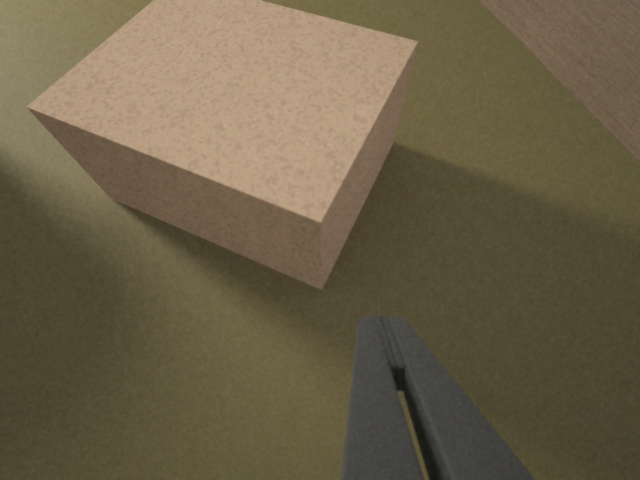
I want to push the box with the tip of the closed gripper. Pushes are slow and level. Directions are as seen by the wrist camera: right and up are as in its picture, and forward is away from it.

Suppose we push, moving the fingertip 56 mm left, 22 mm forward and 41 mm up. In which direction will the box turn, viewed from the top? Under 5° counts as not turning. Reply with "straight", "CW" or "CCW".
straight
